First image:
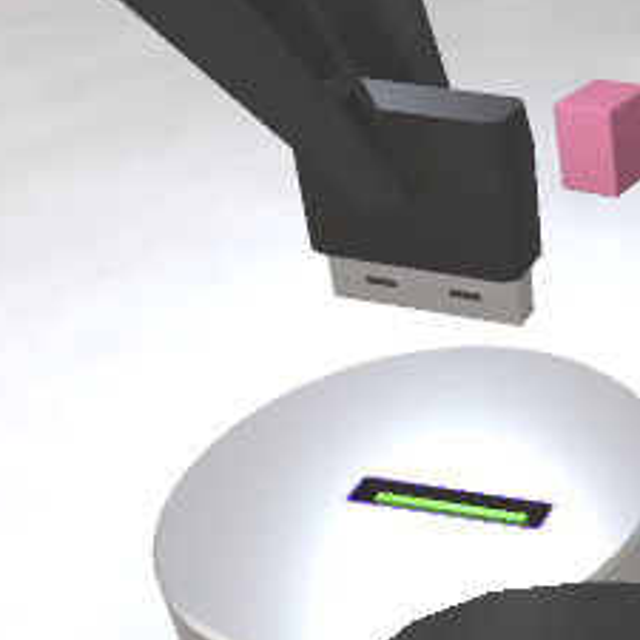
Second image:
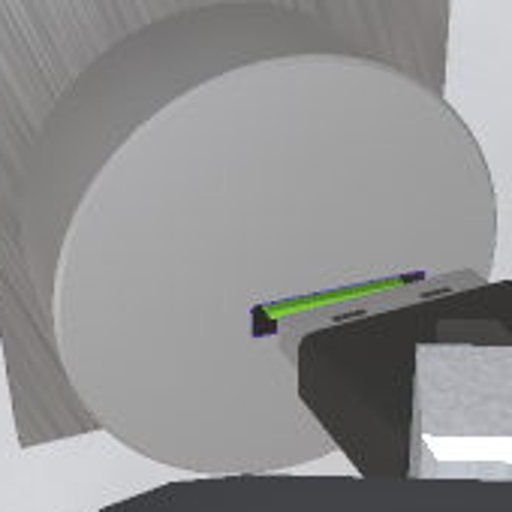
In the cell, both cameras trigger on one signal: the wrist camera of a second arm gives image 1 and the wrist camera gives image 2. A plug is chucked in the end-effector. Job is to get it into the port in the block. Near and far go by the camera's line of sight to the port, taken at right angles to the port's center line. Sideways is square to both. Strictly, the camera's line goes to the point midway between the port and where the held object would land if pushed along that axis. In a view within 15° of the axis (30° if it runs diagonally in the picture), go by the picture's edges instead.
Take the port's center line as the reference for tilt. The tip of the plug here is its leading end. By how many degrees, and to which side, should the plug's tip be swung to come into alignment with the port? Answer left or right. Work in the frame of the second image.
3 degrees, right
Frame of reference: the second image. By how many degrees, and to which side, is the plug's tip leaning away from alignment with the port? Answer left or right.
3 degrees, left
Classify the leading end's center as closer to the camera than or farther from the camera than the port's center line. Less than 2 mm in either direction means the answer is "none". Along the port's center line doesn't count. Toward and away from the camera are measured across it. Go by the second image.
Closer
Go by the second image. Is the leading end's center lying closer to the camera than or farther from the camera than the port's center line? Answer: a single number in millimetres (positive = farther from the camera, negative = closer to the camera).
-16
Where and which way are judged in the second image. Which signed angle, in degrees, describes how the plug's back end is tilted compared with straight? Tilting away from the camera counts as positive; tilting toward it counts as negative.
+2°
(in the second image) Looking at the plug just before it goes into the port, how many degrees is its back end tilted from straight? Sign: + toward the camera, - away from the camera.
-2°
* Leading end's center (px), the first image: (433, 303)
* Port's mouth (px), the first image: (449, 502)
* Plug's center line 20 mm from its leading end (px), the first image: (418, 184)
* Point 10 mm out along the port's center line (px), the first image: (438, 449)
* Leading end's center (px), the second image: (378, 305)
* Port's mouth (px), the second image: (341, 303)
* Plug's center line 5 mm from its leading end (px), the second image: (395, 322)
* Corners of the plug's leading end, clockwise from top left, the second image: (276, 315), (470, 266), (467, 296), (277, 347)
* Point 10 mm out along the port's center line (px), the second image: (366, 332)
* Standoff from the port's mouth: 25 mm
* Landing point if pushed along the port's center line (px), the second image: (309, 229)
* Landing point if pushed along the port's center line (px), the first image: (460, 438)
